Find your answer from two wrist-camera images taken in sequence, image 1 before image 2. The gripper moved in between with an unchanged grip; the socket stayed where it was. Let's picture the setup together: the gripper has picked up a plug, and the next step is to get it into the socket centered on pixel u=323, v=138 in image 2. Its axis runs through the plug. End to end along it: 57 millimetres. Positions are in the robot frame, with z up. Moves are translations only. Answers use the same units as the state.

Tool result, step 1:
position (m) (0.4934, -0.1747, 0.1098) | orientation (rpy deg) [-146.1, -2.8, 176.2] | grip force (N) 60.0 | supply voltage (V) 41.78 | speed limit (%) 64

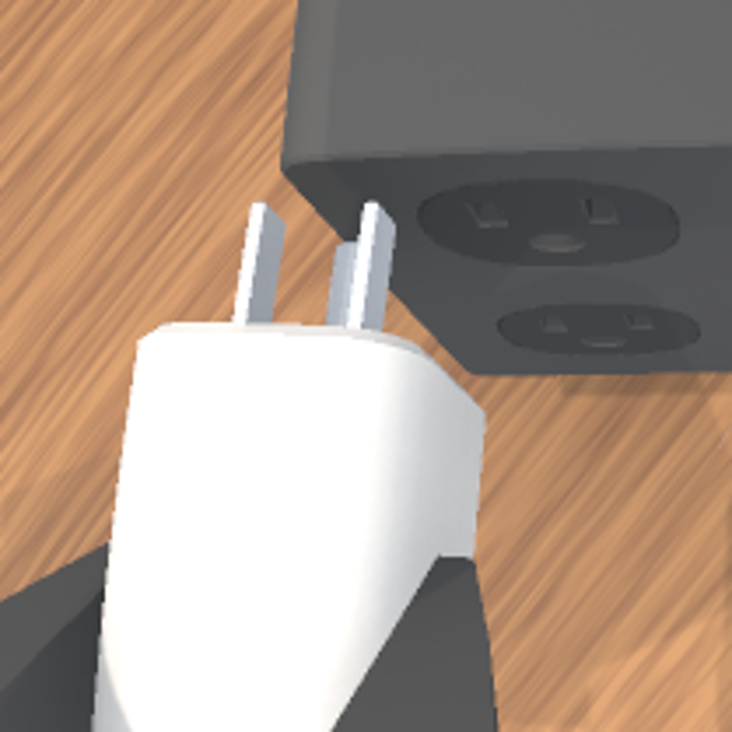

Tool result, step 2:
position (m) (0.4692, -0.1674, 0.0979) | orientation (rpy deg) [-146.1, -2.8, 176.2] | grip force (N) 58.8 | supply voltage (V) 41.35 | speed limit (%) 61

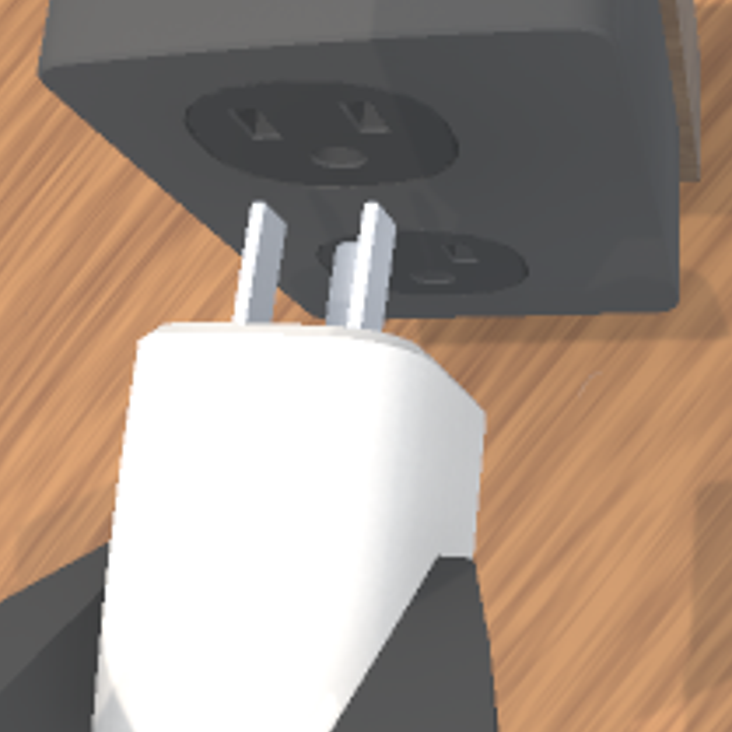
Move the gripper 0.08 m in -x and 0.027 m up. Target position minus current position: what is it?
(-0.0800, 0.0000, 0.0270)
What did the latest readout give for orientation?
[-146.1, -2.8, 176.2]
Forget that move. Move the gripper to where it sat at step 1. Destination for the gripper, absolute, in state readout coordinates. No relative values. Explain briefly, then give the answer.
Now at (0.4692, -0.1674, 0.0979)
Move by (0.0242, -0.0073, 0.0119)
x: 0.4692 + 0.0242 = 0.4934
y: -0.1674 - 0.0073 = -0.1747
z: 0.0979 + 0.0119 = 0.1098
Answer: (0.4934, -0.1747, 0.1098)
